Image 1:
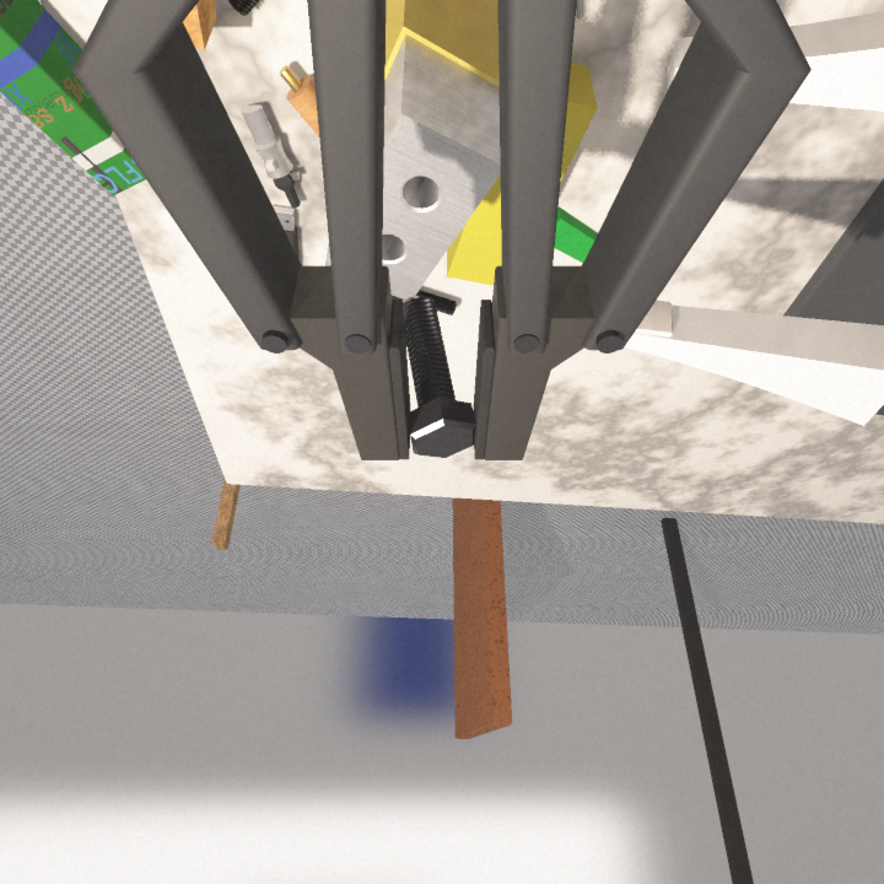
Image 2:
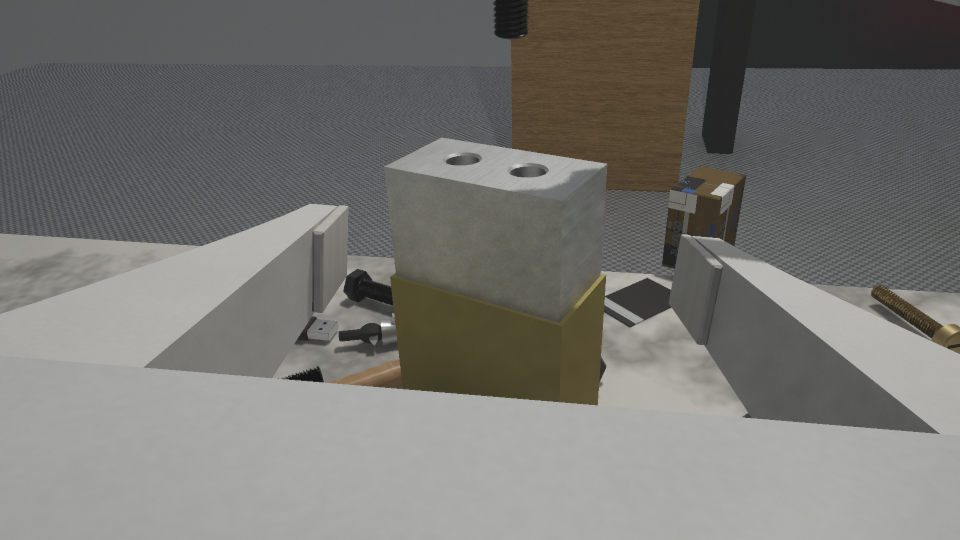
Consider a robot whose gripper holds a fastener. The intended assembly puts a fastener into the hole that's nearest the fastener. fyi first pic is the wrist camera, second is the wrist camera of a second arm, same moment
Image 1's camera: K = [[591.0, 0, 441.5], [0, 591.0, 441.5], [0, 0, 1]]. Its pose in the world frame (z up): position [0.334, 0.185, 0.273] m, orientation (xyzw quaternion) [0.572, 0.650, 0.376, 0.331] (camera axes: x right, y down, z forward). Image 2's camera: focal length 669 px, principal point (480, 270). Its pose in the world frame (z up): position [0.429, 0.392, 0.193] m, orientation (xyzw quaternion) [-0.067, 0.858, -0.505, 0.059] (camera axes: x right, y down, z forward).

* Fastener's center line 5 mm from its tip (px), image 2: (511, 15)
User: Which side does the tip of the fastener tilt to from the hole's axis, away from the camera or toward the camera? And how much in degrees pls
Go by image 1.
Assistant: 1 degree away
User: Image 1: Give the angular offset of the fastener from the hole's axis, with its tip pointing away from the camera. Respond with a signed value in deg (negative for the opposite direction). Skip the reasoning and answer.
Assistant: +1
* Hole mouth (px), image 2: (527, 170)
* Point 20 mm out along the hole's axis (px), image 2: (528, 106)
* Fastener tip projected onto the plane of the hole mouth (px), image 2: (512, 170)
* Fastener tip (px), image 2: (511, 33)
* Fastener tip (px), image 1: (417, 307)
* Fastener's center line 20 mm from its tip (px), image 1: (429, 364)
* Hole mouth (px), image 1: (421, 194)
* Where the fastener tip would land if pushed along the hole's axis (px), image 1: (420, 207)
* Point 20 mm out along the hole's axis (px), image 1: (419, 240)
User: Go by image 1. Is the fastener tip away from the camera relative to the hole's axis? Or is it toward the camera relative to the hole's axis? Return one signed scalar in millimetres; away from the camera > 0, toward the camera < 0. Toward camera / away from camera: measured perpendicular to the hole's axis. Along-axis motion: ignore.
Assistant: +5
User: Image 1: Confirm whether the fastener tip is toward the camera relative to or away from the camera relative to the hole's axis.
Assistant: Away
